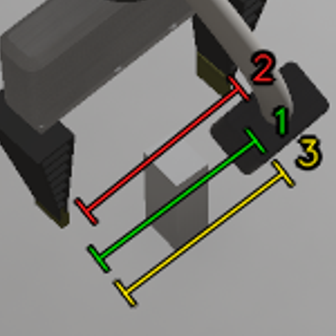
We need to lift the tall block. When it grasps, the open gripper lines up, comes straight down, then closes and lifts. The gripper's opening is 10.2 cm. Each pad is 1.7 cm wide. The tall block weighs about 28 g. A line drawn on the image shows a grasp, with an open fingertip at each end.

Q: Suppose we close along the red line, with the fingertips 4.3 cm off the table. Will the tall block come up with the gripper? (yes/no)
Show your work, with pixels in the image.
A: Open fingertips: (86, 211) and (238, 88)
Way in: clear.
The fingers overlap it by 2.0 cm from their tips.
Width at the pads: 2.1 cm
Once gripped, the pads press on it head-on.
Weight: about 28 g
Center of mass: (176, 192), 1.2 cm horizontally from the middle of where it's gripped
The pads can hold that.
Answer: yes
